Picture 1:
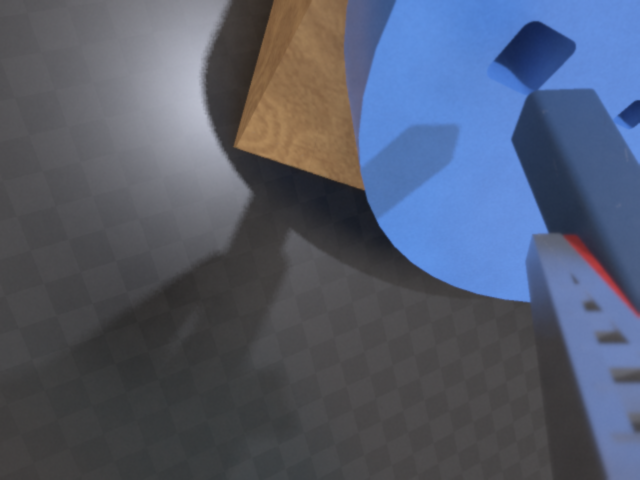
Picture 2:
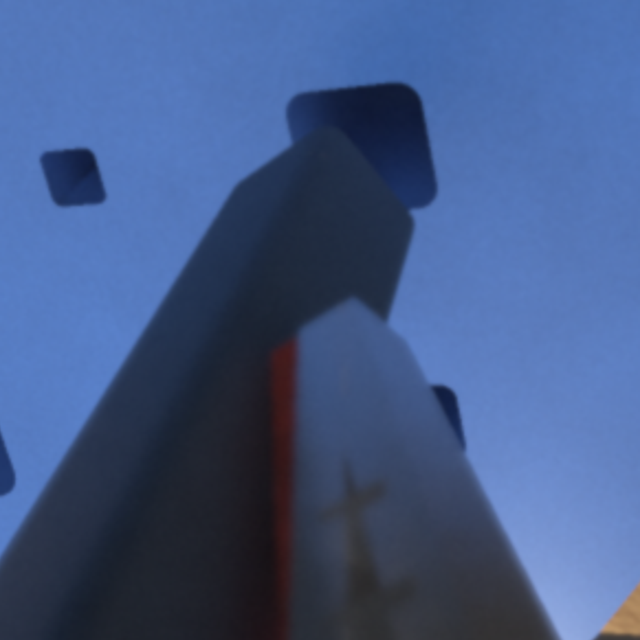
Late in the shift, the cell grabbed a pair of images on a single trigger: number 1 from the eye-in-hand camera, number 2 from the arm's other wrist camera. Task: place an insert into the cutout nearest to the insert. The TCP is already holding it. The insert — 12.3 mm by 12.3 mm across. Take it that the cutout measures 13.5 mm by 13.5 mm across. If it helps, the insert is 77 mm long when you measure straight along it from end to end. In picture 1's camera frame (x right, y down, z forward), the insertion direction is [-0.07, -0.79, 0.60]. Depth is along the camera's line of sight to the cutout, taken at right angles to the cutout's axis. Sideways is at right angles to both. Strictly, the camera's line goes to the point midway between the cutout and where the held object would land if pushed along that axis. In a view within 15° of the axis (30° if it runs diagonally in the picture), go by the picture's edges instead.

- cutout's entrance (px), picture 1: [530, 60]
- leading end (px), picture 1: [551, 117]
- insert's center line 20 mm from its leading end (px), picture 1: [592, 199]
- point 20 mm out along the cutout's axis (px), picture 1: [566, 126]
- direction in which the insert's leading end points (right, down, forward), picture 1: [-0.05, -0.79, 0.61]
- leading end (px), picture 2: [321, 210]
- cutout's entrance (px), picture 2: [361, 151]
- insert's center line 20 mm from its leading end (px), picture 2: [263, 337]
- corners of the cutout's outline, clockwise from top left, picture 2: [280, 94], [418, 78], [441, 207], [308, 217]
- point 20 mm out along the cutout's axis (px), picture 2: [314, 249]
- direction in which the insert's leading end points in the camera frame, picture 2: [0.30, -0.38, 0.87]
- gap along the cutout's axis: 15.8 mm
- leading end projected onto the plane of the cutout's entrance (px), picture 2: [357, 136]
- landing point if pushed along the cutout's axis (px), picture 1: [525, 66]
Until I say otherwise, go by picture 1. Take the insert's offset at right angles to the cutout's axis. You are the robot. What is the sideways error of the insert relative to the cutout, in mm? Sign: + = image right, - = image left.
-1.4 mm
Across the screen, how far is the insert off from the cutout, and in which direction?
1.4 mm to the left
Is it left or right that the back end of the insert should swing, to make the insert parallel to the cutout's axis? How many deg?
1° right
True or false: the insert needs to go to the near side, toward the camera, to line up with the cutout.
True
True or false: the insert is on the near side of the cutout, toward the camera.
False
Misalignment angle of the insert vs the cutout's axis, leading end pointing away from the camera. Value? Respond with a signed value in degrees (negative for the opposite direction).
+1
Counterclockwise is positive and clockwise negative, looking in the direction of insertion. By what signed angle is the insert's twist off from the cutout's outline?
+28°
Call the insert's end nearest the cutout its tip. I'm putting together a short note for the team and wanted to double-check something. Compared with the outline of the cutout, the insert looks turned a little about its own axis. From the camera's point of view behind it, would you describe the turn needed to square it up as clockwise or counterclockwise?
Clockwise
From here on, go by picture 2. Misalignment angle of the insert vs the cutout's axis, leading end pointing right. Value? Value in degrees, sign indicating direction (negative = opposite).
-1
